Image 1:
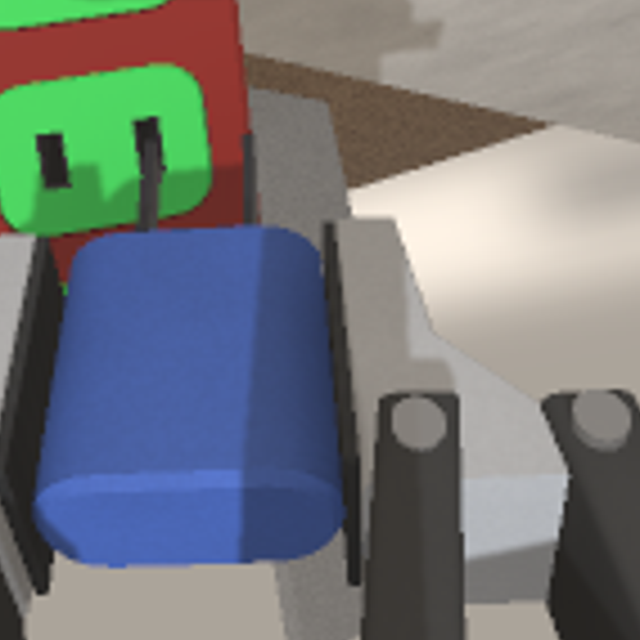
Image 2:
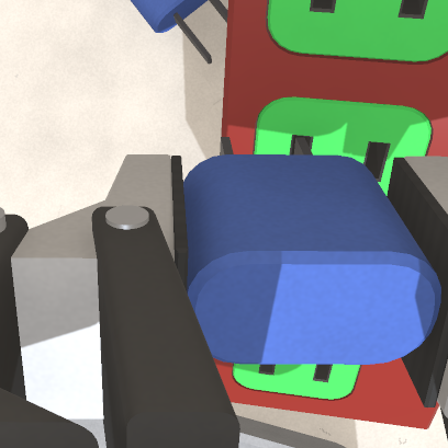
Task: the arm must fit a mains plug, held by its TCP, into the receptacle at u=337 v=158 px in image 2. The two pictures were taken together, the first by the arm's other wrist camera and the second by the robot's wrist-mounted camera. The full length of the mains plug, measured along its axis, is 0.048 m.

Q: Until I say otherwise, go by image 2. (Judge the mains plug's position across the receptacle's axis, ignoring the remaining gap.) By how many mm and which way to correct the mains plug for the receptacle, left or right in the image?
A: 13 mm right
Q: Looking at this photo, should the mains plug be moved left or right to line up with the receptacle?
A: It should be moved right.
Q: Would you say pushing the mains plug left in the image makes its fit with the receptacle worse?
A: Yes
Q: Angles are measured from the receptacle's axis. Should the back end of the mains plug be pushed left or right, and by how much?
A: Left, 11°
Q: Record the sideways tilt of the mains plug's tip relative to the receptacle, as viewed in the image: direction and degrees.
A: Left, 11°
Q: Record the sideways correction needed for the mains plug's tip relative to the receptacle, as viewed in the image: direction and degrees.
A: Right, 11°
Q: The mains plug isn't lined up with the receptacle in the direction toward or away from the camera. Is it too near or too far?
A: Too near
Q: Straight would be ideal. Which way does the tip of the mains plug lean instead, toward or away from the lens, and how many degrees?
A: Away from the lens, 15°
